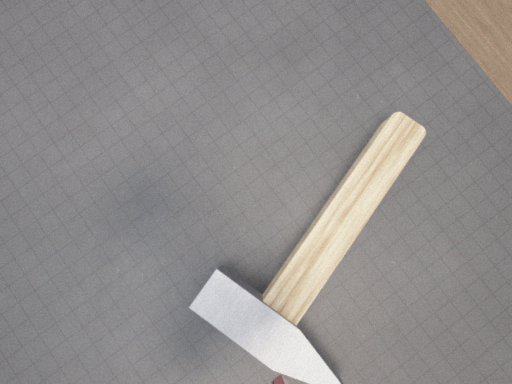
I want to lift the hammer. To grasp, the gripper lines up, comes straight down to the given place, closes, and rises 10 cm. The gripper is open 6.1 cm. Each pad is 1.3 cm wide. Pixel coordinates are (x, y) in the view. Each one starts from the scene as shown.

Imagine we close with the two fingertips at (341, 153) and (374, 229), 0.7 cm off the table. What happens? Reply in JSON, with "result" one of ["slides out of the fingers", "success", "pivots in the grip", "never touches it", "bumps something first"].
{"result": "pivots in the grip"}

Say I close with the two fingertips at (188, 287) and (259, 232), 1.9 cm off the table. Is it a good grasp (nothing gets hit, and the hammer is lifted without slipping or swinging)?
No.
